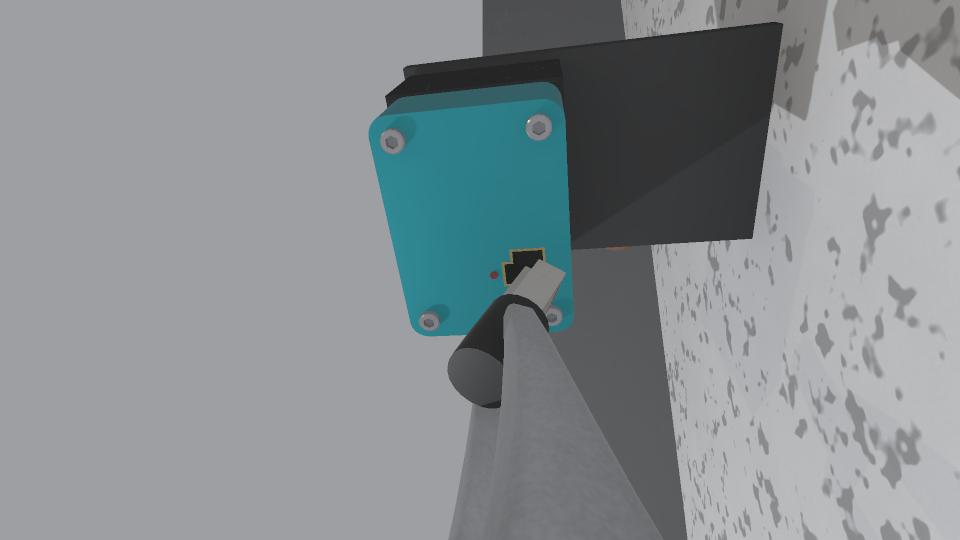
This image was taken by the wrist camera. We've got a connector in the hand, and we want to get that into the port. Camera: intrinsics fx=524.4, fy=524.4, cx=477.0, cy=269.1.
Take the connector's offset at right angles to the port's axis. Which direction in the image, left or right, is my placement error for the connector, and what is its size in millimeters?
Right, 4 mm
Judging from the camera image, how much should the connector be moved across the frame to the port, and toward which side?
4 mm toward the left
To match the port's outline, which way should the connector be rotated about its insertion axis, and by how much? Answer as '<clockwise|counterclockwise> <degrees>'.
counterclockwise 24
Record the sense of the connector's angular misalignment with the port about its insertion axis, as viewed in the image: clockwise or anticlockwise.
clockwise
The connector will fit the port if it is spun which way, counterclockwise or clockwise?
counterclockwise
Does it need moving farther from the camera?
Yes.
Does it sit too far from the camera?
No.
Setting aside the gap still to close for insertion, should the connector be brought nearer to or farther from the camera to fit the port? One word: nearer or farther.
farther
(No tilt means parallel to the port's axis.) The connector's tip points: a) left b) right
b
